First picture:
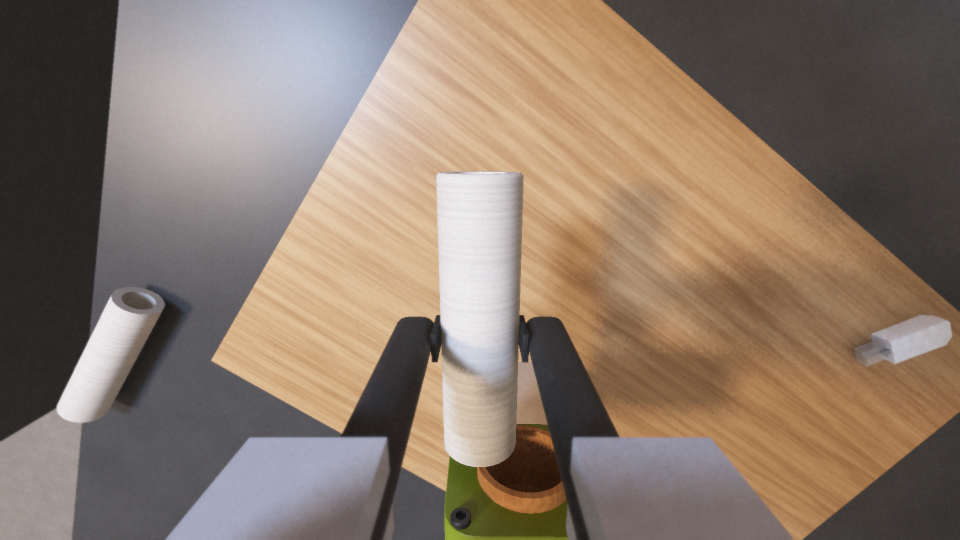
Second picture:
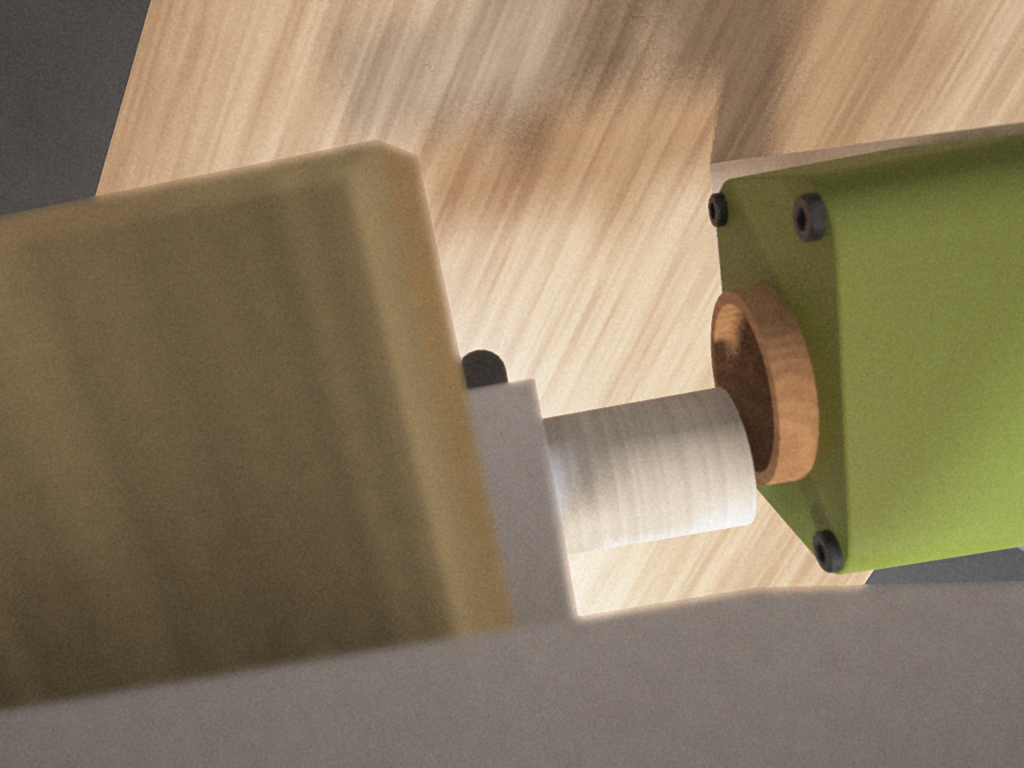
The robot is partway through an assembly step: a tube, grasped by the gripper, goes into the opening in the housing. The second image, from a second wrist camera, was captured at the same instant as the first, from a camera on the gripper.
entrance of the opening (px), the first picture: (525, 457)
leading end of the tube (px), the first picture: (480, 440)
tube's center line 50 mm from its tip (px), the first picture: (480, 314)
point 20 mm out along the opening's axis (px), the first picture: (527, 408)
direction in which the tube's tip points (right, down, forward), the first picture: [0.00, 0.96, 0.28]
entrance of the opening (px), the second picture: (740, 388)
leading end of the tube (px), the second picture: (731, 455)
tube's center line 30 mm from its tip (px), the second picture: (576, 481)
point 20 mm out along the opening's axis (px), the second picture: (626, 407)
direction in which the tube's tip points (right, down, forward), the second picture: [0.98, -0.18, -0.05]
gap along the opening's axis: 0.3 mm
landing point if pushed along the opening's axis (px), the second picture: (732, 454)
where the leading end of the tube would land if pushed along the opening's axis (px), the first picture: (479, 440)

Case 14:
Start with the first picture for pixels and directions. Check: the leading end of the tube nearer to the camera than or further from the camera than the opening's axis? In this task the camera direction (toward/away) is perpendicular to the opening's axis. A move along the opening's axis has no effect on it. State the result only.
further

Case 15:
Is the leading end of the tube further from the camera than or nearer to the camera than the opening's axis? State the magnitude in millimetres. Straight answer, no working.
further, 7.2 mm

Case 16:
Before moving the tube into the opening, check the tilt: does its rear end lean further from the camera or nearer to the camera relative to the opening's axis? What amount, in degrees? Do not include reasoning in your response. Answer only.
0 deg

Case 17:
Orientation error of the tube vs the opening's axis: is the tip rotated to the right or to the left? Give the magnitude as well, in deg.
right, 1 deg
